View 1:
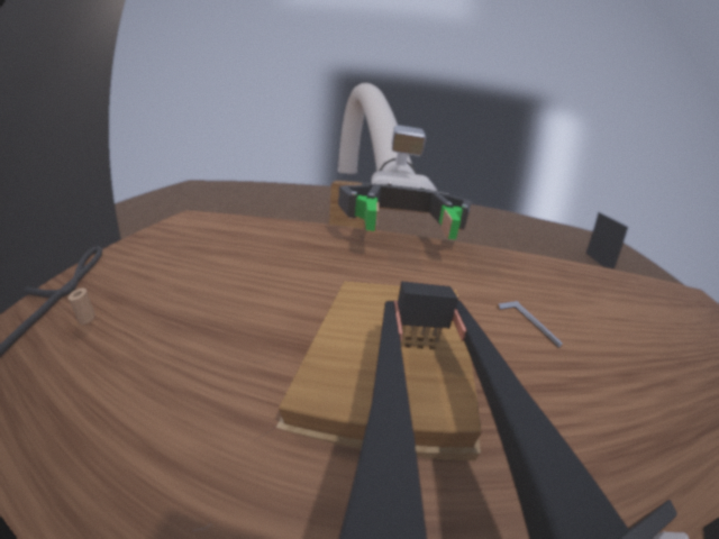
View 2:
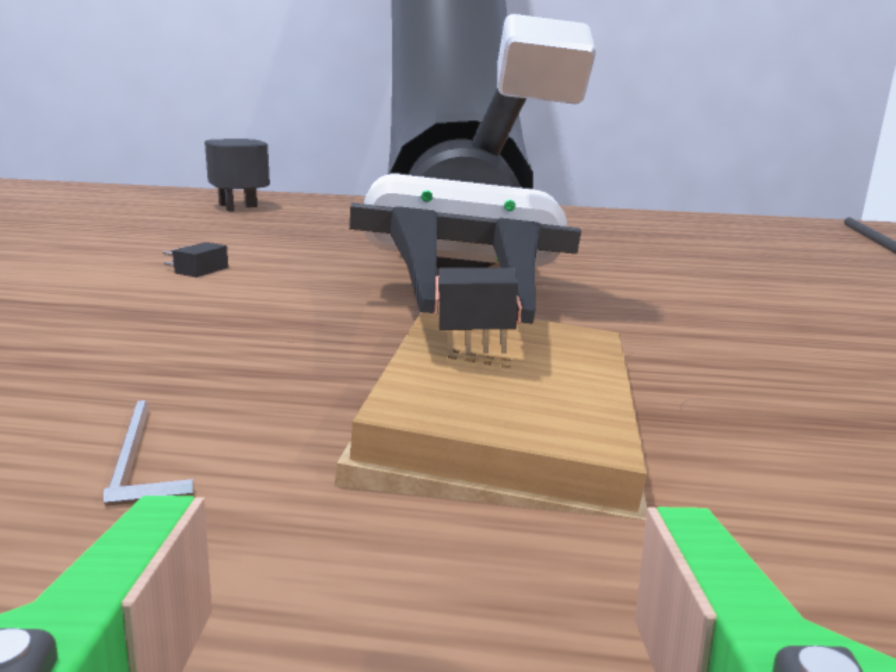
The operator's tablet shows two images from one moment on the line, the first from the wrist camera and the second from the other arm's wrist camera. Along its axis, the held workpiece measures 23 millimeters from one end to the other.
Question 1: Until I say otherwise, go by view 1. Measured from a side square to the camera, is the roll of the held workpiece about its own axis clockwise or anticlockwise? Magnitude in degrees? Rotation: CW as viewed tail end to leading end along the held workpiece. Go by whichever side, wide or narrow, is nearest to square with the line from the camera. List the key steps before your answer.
Across its leading end, its midline runs from (398, 335) to (436, 338)
Square to the camera, that would run from (398, 332) to (437, 341)
So it's rolled about 17° anticlockwise
Answer: 17° anticlockwise
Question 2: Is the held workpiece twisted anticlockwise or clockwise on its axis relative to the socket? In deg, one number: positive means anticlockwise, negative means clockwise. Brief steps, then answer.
Across its leading end, its midline runs from (398, 335) to (436, 338)
Matched to the socket, that would run from (398, 334) to (437, 340)
So it's rolled about 10° anticlockwise
Answer: 10
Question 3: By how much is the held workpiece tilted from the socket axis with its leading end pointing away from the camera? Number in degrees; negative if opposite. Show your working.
If it were straight, the held workpiece would be seen about 51° from end-on
It's seen about 58° from end-on
Its tail end leans 58 - 51 = 7° further from the camera, so its leading end points nearer to the camera
Answer: -7
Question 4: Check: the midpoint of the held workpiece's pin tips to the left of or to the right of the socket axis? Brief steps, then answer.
Leading end at (417, 337), socket at (414, 342)
Gap along the axis ≈ 2.9 mm
Pushed straight in, it lands at (417, 342)
Its miss has a component of 3.1 px to the right
Scale that way ≈ 2.33 px/mm
Offset = 3.1 / 2.33 = 1.3 mm
Answer: right
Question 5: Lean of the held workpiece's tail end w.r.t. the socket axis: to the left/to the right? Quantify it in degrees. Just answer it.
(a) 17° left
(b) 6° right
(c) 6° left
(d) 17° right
b
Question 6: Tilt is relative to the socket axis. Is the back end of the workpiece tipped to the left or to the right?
right
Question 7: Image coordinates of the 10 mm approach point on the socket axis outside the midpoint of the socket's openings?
(416, 323)
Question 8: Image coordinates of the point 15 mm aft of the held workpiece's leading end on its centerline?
(425, 306)
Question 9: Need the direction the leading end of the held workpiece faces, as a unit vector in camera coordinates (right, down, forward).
[-0.13, 0.94, 0.31]
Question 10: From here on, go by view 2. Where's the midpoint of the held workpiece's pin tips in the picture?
(476, 348)
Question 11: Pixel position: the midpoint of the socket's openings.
(479, 358)
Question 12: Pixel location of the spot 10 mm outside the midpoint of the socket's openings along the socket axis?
(484, 325)
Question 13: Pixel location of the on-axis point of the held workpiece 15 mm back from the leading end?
(477, 300)
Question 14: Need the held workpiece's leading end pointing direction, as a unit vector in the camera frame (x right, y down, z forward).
[0.01, 0.90, 0.44]
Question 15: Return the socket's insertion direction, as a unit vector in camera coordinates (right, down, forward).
[-0.11, 0.93, 0.35]
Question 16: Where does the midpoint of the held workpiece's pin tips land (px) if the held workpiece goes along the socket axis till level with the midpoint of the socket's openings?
(475, 357)
